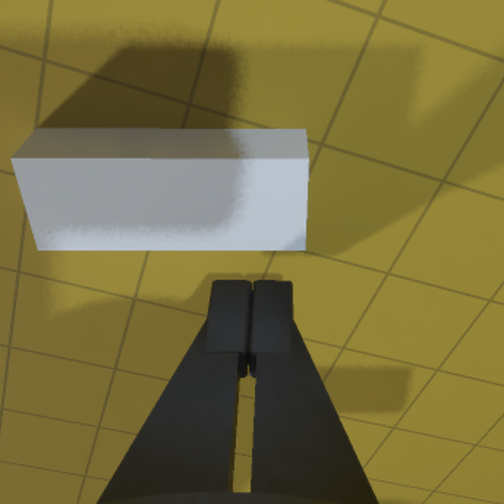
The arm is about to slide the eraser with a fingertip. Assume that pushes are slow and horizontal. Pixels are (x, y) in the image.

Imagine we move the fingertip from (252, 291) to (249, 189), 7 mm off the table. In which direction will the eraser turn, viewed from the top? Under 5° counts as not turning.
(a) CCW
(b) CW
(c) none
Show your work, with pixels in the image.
In the image, it goes mostly up.
The center of mass is at (171, 189).
The push's line passes right of the center of mass.
Pushing up, right of the center of mass, turns it counterclockwise.
Answer: a
